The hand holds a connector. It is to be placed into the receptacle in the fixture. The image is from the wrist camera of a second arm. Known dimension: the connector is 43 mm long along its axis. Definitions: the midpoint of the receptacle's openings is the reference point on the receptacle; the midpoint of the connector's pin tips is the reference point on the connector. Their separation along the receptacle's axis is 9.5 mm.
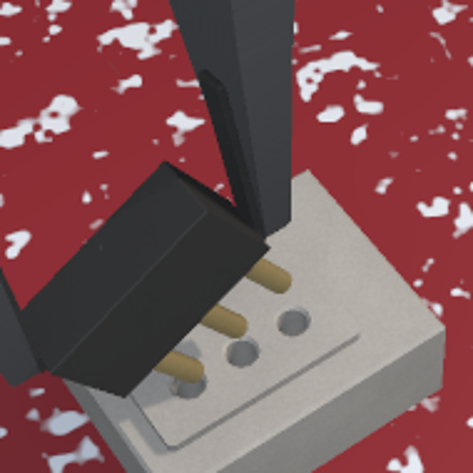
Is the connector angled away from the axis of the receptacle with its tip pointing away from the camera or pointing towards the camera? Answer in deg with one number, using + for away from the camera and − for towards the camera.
12

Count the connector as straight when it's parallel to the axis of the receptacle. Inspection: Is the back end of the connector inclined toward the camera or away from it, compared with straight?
The back end is inclined 12° toward the camera.

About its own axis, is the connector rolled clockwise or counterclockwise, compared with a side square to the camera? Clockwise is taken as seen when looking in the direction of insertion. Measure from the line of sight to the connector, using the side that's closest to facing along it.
Clockwise

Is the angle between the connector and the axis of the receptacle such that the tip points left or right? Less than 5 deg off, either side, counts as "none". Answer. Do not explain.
Right

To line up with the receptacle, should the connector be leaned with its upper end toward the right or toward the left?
Its upper end should be leaned toward the right.

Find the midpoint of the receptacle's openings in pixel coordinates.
(240, 351)

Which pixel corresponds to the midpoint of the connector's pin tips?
(236, 326)

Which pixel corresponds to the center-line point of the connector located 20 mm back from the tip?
(181, 301)

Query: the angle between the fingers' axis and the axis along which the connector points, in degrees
30

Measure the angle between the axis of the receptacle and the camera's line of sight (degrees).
31

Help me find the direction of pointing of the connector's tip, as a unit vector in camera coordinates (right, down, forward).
[0.37, 0.23, 0.90]

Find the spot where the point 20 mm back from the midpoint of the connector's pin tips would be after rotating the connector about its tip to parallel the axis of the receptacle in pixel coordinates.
(227, 268)

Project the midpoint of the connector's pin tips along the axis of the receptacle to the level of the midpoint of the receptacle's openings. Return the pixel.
(241, 352)

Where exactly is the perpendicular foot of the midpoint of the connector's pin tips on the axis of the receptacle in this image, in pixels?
(236, 326)
